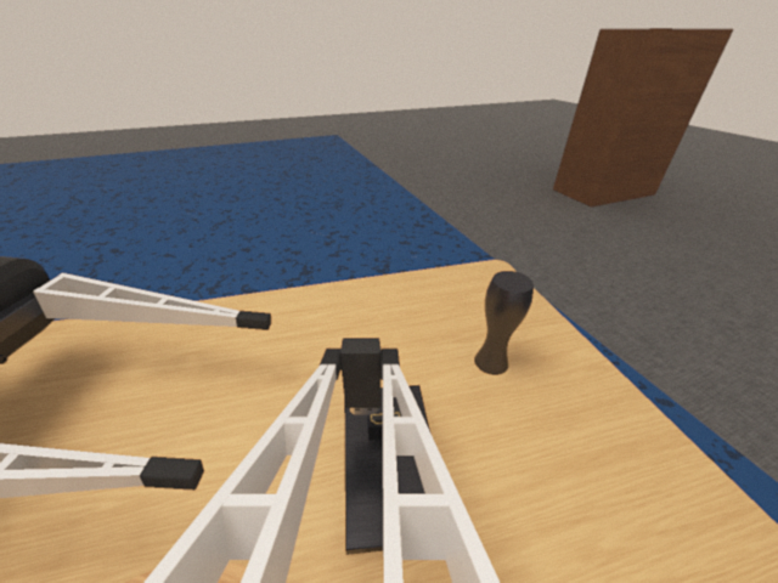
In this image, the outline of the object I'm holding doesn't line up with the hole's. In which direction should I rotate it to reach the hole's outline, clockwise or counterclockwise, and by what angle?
Counterclockwise, 5°.
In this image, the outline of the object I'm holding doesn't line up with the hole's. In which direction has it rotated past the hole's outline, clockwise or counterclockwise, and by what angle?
Clockwise, 5°.
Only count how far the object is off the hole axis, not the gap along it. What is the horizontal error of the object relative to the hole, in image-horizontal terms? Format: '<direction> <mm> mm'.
left 11.1 mm
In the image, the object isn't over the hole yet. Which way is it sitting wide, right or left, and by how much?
Left, 11.1 mm
